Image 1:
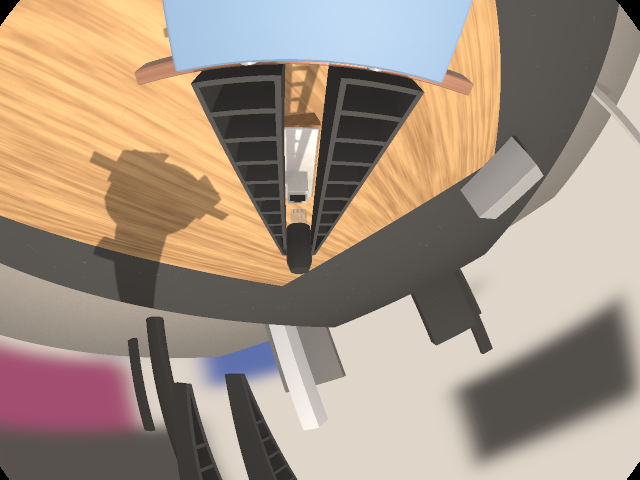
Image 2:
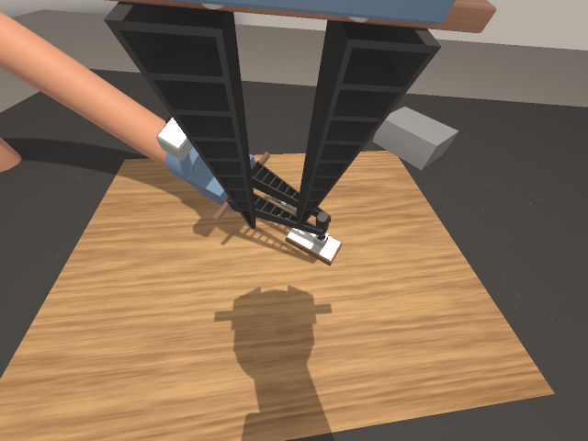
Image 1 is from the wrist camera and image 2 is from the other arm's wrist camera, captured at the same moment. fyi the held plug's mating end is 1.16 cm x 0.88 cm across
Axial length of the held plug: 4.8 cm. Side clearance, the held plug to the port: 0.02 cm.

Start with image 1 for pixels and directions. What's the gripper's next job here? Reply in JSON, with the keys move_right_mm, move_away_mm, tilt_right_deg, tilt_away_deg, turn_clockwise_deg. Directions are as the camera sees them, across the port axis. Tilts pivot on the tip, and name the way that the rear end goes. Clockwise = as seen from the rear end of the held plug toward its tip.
{"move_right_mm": 0.0, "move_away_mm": 0.0, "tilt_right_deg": 0, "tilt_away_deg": 0, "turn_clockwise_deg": 0}
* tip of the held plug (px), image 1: [298, 211]
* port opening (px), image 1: [297, 197]
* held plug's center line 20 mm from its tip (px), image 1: [298, 234]
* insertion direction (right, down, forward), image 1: [-0.06, -0.87, 0.48]
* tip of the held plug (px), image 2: [321, 232]
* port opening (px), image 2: [321, 236]
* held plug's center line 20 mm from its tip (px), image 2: [322, 226]
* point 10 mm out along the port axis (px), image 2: [321, 233]
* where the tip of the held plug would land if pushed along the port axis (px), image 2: [321, 236]
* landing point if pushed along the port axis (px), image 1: [297, 197]
